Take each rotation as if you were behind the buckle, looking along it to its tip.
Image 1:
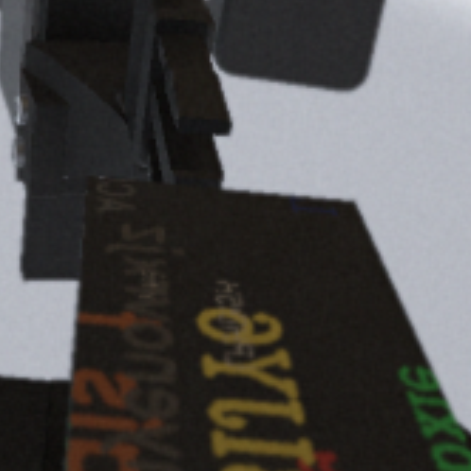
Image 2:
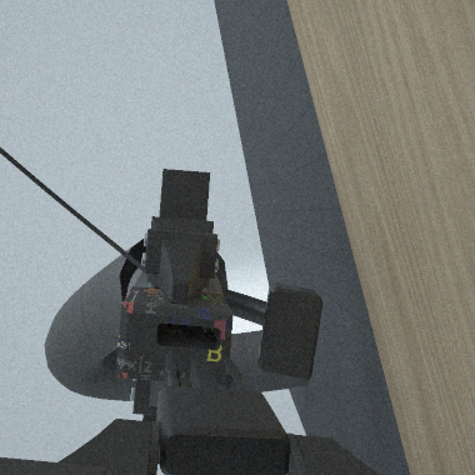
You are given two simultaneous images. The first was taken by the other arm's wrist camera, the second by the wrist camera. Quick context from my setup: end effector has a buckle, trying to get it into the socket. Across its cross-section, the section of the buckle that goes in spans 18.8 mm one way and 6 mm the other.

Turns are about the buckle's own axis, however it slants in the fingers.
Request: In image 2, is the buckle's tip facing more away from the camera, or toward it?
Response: Away

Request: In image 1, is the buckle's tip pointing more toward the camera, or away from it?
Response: Toward
